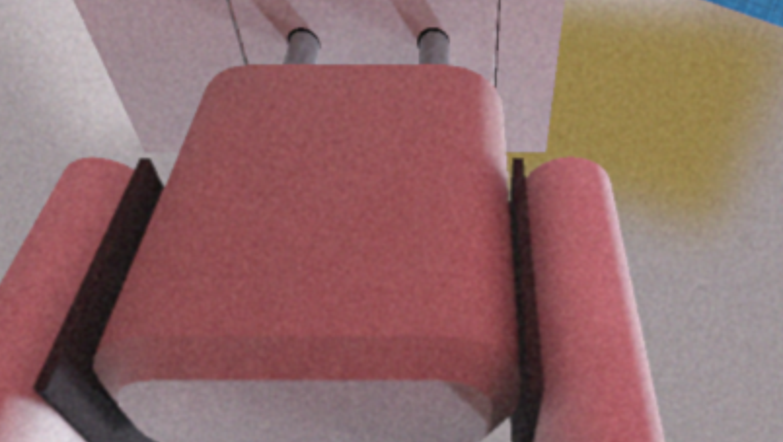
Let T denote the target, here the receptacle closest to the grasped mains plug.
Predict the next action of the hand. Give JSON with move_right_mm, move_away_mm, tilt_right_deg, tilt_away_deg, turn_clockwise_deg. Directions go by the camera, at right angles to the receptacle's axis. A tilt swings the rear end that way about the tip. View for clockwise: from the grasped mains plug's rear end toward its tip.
{"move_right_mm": -0.2, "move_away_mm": 0.0, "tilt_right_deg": 0, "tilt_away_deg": 0, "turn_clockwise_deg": 0}

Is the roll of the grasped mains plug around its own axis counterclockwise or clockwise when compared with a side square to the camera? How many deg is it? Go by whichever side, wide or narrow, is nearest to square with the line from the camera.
14 deg counterclockwise

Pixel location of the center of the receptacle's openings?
[368, 42]

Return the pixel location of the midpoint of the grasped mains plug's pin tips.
[369, 43]

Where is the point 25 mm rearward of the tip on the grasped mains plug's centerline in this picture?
[352, 154]

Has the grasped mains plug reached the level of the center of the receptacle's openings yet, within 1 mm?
yes

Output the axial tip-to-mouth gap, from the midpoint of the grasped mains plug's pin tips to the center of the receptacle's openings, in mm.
0

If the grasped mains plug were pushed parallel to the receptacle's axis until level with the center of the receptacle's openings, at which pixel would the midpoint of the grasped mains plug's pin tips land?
[370, 42]
